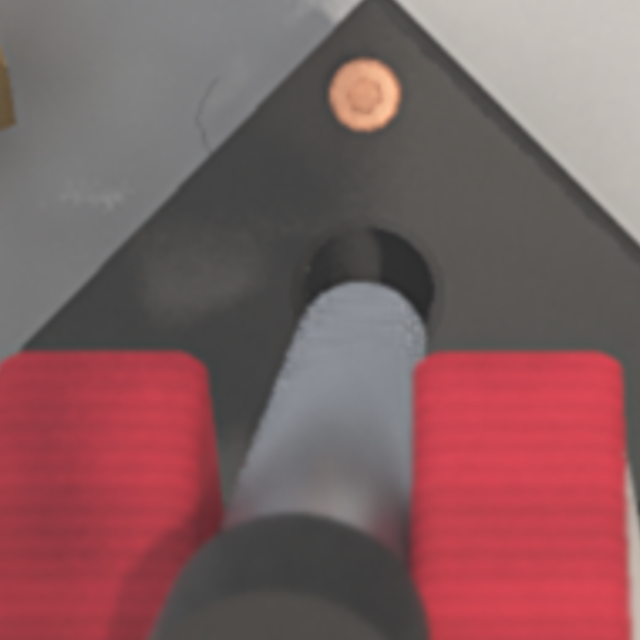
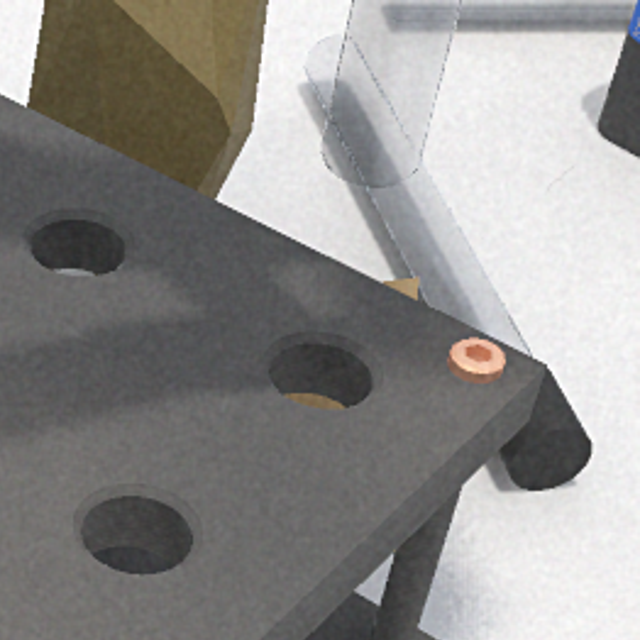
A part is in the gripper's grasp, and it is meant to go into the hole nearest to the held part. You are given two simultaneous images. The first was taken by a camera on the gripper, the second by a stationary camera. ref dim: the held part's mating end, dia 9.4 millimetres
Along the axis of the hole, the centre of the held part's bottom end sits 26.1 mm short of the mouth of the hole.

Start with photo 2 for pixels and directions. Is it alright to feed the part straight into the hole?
Yes. It's lined up and straight, so push it straight in.
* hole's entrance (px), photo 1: [367, 294]
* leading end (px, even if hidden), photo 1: [361, 345]
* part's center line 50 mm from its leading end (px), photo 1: [332, 478]
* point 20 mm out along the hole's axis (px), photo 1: [359, 329]
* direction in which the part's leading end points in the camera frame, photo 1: [0.00, -0.15, 0.99]
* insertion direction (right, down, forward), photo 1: [0.00, -0.15, 0.99]
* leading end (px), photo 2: [368, 161]
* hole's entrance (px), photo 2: [322, 369]
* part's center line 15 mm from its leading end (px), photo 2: [401, 21]
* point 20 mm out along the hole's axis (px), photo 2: [359, 212]
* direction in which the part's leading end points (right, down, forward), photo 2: [-0.02, 0.69, 0.72]
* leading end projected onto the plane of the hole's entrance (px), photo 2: [319, 371]
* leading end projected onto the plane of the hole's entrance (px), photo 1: [371, 299]
